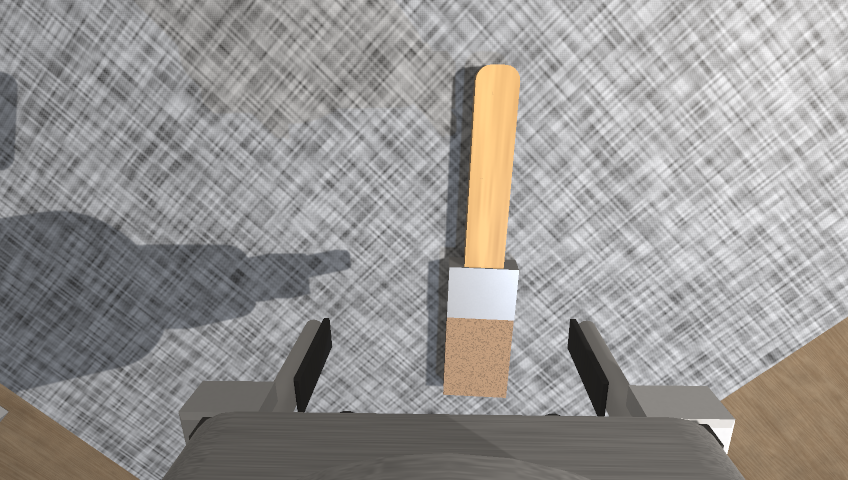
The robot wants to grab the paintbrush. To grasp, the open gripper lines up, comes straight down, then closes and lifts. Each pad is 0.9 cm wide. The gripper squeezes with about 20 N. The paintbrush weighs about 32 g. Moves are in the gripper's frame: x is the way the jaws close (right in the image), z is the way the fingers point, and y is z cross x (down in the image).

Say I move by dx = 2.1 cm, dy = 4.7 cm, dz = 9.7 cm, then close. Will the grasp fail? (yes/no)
no

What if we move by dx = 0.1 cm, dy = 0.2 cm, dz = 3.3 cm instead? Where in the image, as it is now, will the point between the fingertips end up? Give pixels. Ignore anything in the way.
(449, 287)

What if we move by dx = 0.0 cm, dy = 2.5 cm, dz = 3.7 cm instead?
(448, 340)

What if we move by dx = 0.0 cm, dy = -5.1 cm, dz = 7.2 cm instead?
(447, 117)

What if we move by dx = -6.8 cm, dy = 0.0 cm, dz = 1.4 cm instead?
(227, 308)

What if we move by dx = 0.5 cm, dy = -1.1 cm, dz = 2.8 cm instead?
(463, 259)

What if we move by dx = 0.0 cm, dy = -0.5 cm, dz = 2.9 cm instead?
(448, 272)
